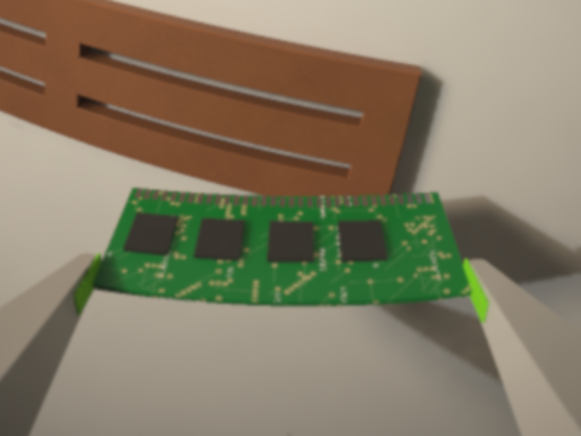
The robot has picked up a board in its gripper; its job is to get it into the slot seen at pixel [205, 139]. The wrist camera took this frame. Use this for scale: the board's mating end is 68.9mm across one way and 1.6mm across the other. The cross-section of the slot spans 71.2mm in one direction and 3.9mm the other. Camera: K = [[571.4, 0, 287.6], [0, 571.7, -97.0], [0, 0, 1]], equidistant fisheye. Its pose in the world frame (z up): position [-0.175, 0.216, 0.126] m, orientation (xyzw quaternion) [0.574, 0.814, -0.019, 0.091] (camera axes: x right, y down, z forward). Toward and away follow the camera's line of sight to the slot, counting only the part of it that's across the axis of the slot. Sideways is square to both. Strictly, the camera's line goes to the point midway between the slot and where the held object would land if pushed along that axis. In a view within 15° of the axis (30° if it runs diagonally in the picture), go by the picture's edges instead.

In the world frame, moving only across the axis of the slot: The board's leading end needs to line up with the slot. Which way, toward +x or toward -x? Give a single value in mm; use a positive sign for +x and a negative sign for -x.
1.1
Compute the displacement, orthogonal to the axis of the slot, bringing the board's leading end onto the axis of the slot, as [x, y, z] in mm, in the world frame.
[1.1, -22.6, 0.0]
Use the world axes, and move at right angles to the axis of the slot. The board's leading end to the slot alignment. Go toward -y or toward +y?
-y
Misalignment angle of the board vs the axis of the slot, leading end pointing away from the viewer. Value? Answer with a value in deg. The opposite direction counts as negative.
-1.3
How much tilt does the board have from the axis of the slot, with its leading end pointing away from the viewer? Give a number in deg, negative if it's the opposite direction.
-1.3
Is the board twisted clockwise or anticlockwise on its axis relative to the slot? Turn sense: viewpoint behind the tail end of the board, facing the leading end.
anticlockwise
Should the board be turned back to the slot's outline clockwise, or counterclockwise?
clockwise
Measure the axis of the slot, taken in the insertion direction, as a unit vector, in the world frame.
[0.00, 0.00, -1.00]
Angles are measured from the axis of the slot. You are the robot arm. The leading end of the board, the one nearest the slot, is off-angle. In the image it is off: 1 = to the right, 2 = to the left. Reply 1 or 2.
2
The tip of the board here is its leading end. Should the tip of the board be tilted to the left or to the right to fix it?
The tip should be tilted to the right.
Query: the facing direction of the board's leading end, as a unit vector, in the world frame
[-0.03, -0.17, -0.98]
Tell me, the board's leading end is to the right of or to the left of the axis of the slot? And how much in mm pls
right, 22.5 mm
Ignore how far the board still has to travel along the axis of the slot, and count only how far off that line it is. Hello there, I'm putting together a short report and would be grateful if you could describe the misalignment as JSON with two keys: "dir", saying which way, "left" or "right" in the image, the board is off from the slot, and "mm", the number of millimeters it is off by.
{"dir": "right", "mm": 22.5}
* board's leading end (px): (284, 198)
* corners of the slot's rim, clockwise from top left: (77, 94), (351, 165), (347, 178), (77, 108)
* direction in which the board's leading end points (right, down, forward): [0.02, -0.16, 0.99]
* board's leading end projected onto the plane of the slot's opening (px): (293, 171)
